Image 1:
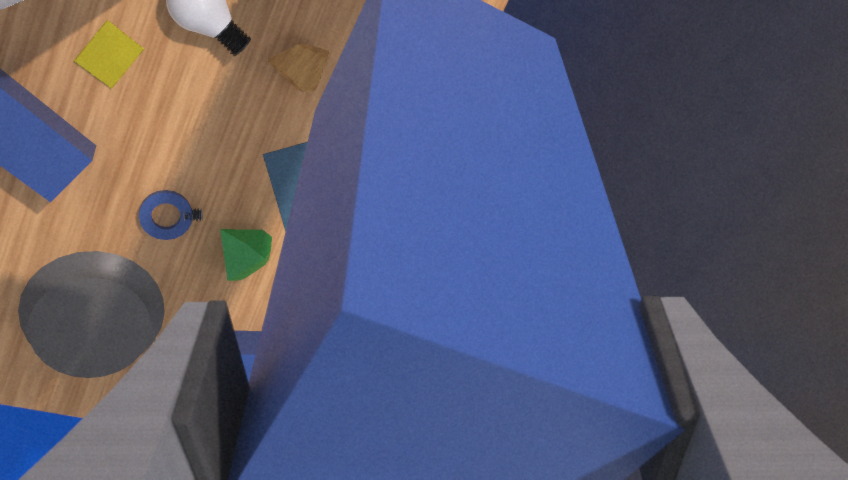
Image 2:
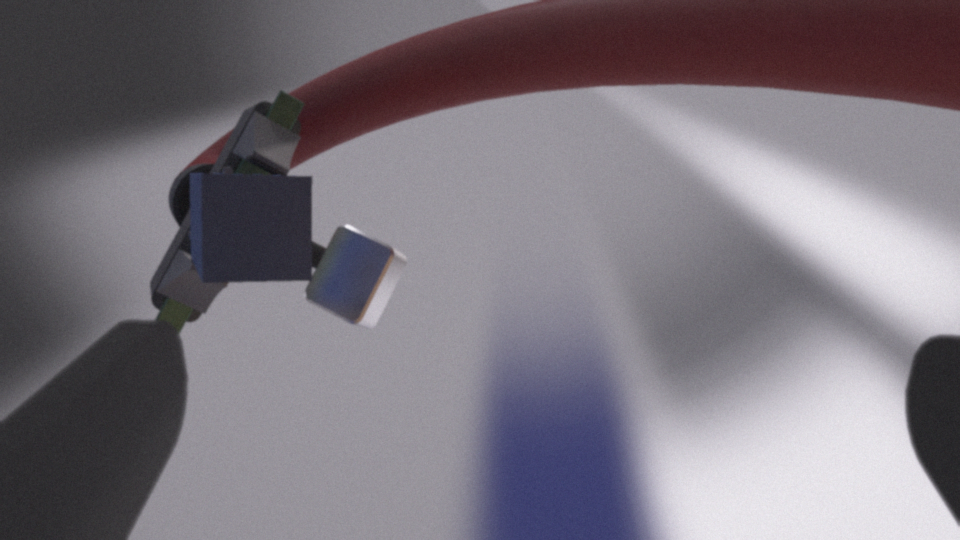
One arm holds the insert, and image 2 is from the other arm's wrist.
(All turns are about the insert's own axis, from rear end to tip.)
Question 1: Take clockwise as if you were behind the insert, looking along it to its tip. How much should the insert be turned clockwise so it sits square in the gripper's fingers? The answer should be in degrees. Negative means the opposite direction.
-28
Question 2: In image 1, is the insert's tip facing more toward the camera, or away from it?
Away
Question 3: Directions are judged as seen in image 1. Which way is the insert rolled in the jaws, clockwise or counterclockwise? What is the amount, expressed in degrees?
Clockwise, 28°
